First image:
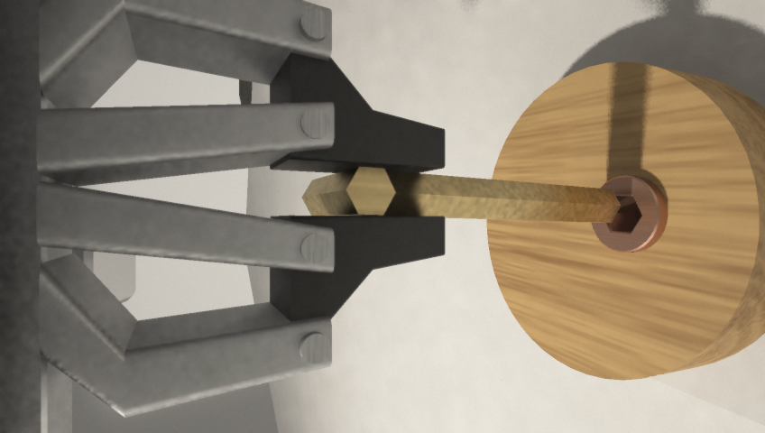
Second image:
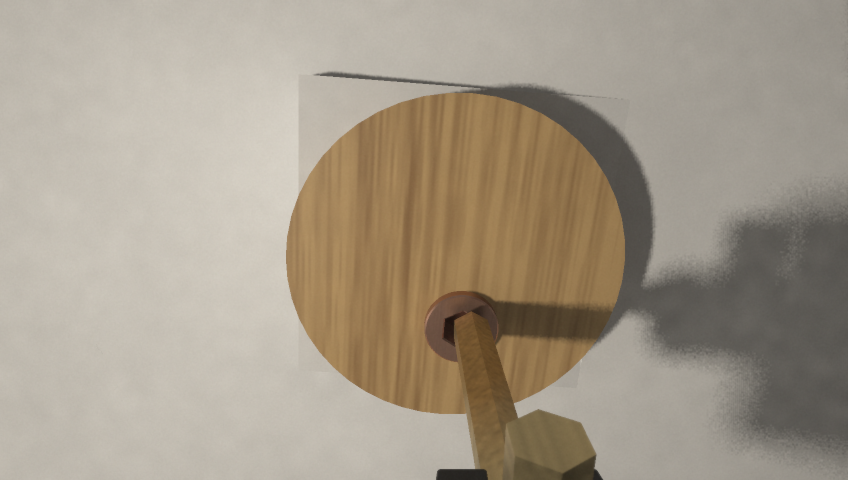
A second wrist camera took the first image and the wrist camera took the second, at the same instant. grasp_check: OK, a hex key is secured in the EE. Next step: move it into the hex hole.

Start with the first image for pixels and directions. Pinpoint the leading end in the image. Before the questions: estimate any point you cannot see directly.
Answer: [604, 206]
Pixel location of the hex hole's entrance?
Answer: [621, 214]
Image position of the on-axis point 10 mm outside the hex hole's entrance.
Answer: [592, 213]
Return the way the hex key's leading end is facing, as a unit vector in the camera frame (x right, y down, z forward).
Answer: [0.90, 0.02, 0.44]
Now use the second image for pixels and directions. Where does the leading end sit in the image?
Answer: [470, 327]
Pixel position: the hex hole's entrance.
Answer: [461, 330]
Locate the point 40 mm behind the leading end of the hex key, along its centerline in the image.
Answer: [496, 436]
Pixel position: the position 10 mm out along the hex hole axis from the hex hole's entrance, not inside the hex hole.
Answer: [464, 348]
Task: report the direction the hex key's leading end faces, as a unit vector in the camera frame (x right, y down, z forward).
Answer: [-0.02, -0.33, 0.95]
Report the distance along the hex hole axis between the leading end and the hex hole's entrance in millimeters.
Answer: 3.1 mm
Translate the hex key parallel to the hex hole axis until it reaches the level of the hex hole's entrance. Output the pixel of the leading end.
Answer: [469, 322]
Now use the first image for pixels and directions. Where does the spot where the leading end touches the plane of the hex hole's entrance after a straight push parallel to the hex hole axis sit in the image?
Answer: [613, 206]
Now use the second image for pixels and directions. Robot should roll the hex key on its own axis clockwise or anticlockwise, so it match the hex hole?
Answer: clockwise
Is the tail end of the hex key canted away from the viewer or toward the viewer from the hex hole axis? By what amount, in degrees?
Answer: away, 2.5°
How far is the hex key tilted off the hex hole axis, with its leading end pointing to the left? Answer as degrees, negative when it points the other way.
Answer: 0.8
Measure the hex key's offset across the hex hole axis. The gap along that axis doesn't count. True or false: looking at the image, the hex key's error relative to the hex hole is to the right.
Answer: True
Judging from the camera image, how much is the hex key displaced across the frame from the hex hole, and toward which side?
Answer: 2.4 mm toward the right
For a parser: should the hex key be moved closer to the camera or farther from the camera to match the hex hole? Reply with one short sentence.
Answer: It should be moved farther from the camera.
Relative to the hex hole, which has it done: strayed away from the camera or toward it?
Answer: toward
